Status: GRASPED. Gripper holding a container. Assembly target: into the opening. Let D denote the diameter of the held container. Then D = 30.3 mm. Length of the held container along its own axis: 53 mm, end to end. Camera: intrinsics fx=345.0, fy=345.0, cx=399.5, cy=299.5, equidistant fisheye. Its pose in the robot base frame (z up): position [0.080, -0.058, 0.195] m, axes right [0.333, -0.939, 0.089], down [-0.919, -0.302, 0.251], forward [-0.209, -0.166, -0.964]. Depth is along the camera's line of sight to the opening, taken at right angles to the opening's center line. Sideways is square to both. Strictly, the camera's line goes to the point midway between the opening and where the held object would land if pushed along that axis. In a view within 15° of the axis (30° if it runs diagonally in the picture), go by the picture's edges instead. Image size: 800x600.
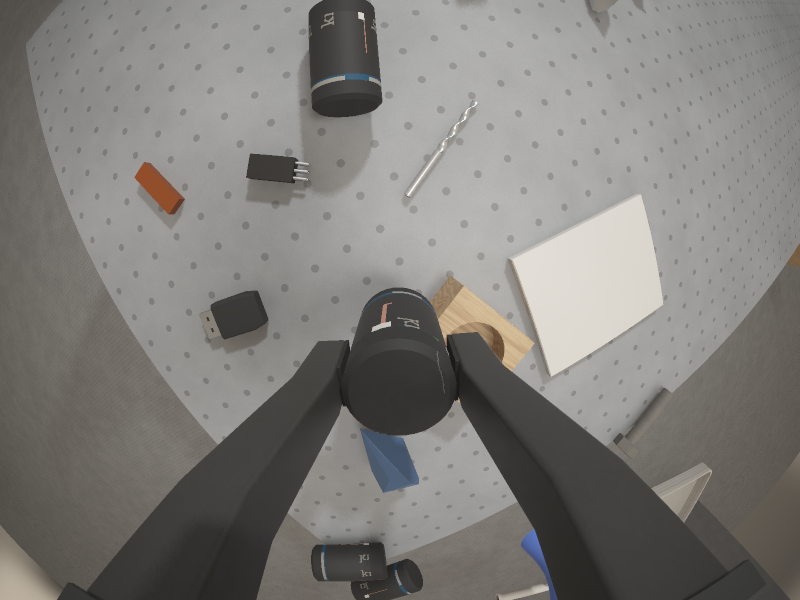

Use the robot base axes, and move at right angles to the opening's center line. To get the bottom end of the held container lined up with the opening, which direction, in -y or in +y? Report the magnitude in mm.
-y, 39.0 mm
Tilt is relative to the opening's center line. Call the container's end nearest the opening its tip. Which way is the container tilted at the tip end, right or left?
Right
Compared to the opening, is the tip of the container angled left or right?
Right.
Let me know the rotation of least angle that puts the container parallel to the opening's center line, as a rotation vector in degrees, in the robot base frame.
[4, 4, 0]
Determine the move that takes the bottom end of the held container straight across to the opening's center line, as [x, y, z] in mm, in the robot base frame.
[-6.9, -39.0, 0.0]
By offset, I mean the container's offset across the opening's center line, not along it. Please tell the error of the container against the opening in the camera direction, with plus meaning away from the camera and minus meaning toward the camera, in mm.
-33.4 mm
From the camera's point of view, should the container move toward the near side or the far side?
Toward the far side.
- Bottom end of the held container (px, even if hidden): (398, 323)
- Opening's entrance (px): (472, 354)
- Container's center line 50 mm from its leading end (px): (399, 390)
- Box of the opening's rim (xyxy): [438, 322, 504, 385]
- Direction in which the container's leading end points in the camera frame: [-0.01, -0.29, 0.96]
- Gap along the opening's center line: 9.1 mm
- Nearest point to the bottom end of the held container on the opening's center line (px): (478, 363)
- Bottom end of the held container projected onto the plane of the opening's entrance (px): (396, 316)
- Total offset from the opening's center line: 39.6 mm
